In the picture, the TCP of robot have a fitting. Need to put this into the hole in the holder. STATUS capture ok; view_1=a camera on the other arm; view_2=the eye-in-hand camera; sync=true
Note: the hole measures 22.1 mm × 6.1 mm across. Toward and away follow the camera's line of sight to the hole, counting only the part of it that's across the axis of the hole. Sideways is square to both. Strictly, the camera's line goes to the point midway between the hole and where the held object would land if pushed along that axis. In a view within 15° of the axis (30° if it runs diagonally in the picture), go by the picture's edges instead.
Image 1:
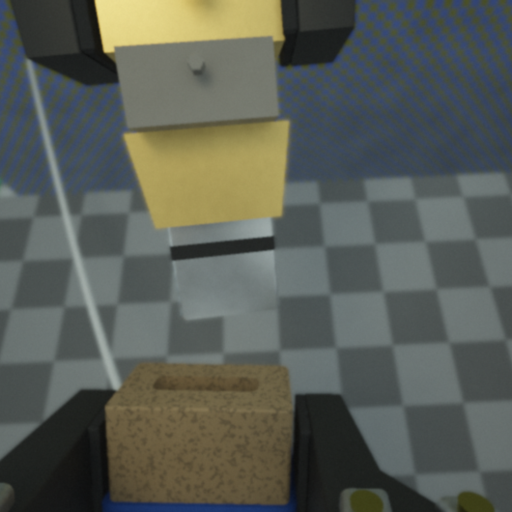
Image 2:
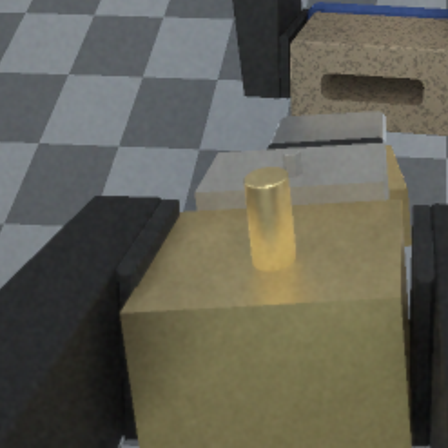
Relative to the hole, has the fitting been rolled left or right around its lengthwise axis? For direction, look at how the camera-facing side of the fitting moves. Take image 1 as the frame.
right

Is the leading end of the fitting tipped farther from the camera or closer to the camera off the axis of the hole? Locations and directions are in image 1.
farther

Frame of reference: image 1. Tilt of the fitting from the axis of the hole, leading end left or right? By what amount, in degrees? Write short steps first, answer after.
Leading end at (231, 311)
50 mm back along its center line: (198, 43)
If it were straight, that would be at (233, 49)
The difference has a component of 34.3 px left
At about 5.66 px/mm, that's 34.3 / 5.66 = 6.1 mm
Its rear end leans asin(6.1 / 50) = 7° that way, so its leading end points right
Answer: right, 7 degrees

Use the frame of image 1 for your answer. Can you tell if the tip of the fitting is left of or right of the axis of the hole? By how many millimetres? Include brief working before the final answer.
Leading end at (231, 311), hole at (206, 383)
Gap along the axis ≈ 15.9 mm
Pushed straight in, it lands at (230, 383)
Its miss has a component of 23.8 px right
Scale that way ≈ 4.75 px/mm
Offset = 23.8 / 4.75 = 5.0 mm
Answer: right, 5.0 mm

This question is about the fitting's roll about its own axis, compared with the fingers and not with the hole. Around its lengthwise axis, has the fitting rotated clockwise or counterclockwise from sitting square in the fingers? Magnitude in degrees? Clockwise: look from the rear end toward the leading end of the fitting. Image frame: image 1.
counterclockwise, 5 degrees
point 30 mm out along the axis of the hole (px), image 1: (206, 243)
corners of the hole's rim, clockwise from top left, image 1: (158, 375), (259, 377), (258, 391), (150, 389)
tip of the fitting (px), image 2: (333, 123)
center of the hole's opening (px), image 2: (372, 89)
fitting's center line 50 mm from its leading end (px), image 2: (293, 286)
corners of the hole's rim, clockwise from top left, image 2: (320, 72), (424, 79), (423, 106), (321, 99)
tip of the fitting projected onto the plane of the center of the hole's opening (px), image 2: (348, 89)
